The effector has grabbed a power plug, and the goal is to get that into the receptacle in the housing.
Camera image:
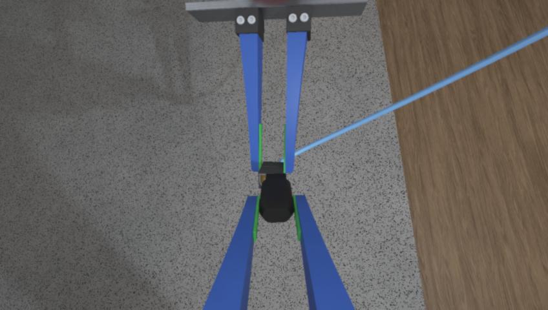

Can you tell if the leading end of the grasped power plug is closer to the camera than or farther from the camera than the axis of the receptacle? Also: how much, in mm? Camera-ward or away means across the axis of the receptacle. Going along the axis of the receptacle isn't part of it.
5 mm closer

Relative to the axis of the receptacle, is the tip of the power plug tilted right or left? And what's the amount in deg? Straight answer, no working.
7° left

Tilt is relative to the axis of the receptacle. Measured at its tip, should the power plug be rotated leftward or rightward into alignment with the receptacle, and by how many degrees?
Rightward, 7°

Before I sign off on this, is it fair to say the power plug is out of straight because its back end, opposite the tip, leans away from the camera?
No

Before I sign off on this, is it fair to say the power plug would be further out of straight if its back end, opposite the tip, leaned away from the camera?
No

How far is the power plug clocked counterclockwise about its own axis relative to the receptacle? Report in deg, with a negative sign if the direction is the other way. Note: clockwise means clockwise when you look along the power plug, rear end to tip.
0

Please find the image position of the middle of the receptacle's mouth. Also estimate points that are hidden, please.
[270, 181]

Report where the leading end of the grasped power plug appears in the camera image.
[276, 179]

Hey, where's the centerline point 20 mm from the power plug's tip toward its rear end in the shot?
[276, 192]

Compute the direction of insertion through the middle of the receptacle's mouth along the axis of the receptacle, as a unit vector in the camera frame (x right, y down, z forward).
[0.15, -0.37, 0.92]

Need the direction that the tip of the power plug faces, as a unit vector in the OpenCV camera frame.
[0.00, -0.34, 0.94]

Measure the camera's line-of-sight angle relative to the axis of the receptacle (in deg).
29

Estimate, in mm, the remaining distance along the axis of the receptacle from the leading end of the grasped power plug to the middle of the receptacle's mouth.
3 mm

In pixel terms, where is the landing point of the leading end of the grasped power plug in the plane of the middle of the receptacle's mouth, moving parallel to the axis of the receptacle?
[276, 178]
